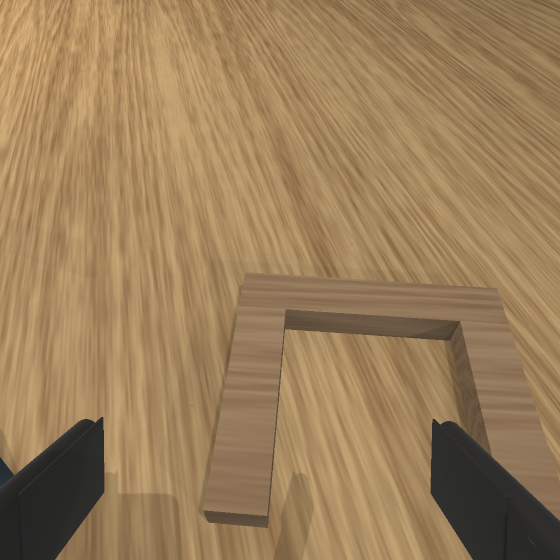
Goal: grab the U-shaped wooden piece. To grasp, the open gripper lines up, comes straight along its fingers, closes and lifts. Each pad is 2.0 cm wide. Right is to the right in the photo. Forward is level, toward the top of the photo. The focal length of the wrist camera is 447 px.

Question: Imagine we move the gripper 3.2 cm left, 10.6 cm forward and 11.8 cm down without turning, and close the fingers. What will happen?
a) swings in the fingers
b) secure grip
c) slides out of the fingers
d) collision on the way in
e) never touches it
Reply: b
